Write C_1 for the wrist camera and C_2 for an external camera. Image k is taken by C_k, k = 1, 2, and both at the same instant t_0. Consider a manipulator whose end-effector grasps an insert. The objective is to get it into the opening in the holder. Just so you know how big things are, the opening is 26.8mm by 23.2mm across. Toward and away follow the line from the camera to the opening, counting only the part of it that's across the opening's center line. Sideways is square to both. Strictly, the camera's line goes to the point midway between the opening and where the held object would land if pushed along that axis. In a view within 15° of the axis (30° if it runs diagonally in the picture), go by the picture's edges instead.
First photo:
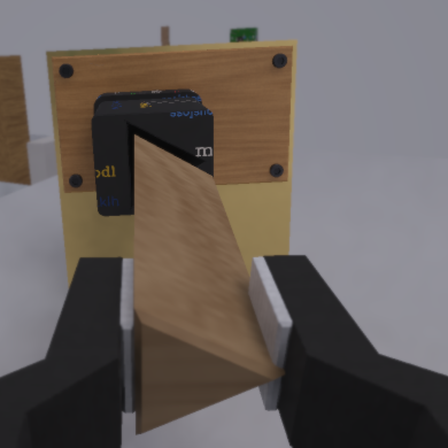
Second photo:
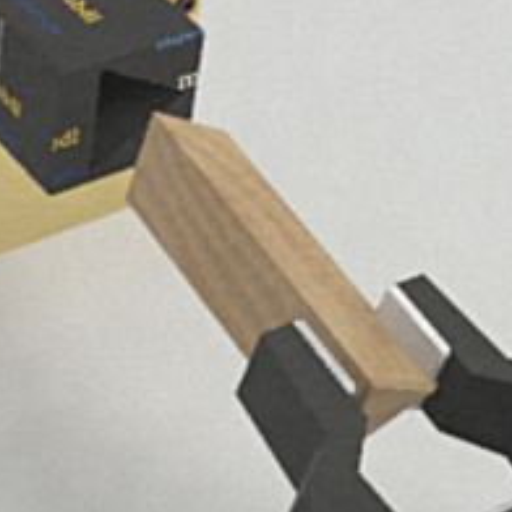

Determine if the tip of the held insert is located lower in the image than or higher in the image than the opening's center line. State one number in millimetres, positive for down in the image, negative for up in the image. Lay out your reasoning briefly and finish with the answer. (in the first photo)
Tip at (160, 175), opening at (154, 164)
Gap along the axis ≈ 11.9 mm
Pushed straight in, it lands at (157, 164)
Its miss has a component of 0.0 px up in the image
Scale that way ≈ 3.18 px/mm
Offset = 0.0 / 3.18 = 0.0 mm
Answer: 0.0
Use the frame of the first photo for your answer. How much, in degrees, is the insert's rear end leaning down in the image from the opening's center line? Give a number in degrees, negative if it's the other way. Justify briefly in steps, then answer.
Tip at (160, 175)
50 mm back along its center line: (175, 293)
If it were straight, that would be at (179, 252)
The difference has a component of 42.6 px down in the image
At about 5.18 px/mm, that's 42.6 / 5.18 = 8.2 mm
Its rear end leans asin(8.2 / 50) = 9° that way, so its tip points up in the image
Answer: 9
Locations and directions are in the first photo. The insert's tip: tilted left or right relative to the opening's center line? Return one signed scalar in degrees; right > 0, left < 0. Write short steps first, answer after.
Tip at (160, 175)
50 mm back along its center line: (175, 293)
If it were straight, that would be at (179, 252)
The difference has a component of 3.2 px left
At about 5.68 px/mm, that's 3.2 / 5.68 = 0.6 mm
Its rear end leans asin(0.6 / 50) = 1° that way, so its tip points right
Answer: 1
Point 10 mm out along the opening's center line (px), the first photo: (156, 173)
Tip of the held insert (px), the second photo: (165, 144)
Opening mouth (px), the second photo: (126, 113)
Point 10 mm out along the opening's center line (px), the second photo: (155, 140)
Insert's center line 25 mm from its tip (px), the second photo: (237, 234)
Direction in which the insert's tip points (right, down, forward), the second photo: [-0.47, -0.62, 0.63]
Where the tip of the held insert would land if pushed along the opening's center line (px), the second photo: (131, 111)
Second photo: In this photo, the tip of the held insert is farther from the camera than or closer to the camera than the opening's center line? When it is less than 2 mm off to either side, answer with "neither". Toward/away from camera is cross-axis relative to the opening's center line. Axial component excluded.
neither
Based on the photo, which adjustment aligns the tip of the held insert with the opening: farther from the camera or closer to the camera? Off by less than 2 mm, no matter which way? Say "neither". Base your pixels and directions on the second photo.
neither
